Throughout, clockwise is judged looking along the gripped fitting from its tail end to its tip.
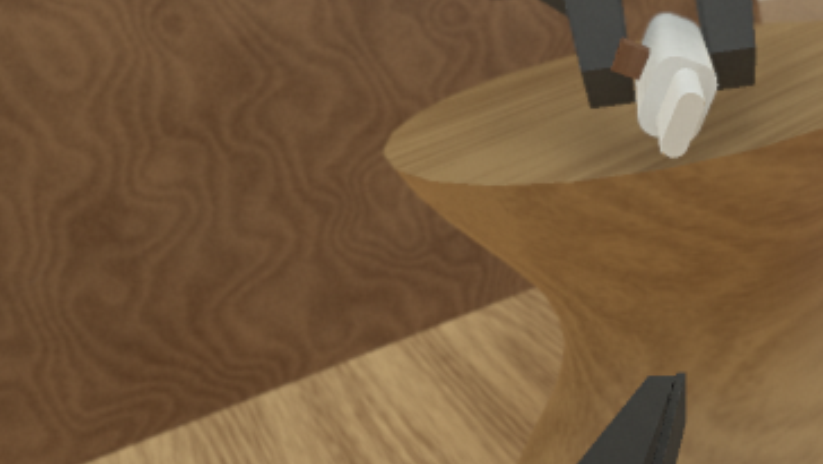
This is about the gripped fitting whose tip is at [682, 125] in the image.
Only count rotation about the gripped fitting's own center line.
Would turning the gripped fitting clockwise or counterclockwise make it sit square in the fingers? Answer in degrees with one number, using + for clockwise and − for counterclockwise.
29
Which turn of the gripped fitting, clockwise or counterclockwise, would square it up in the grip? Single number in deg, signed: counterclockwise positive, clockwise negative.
-29
